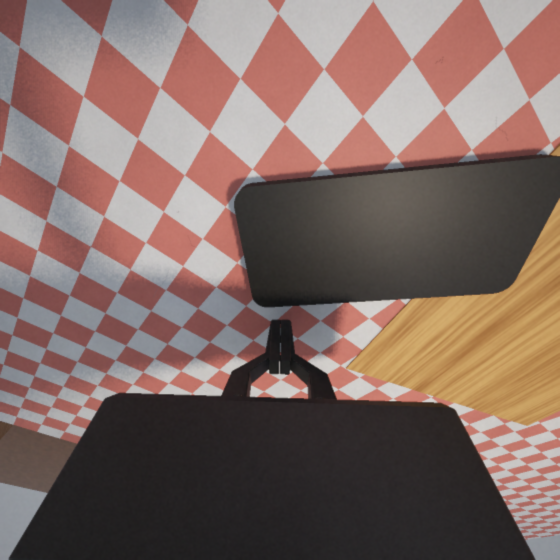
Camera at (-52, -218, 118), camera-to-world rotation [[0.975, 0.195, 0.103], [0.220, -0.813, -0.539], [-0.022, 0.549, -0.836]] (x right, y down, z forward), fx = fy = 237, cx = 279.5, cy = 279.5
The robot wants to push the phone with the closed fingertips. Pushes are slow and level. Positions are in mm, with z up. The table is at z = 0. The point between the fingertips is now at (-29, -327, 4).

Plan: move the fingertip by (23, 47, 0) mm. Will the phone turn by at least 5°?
Yes
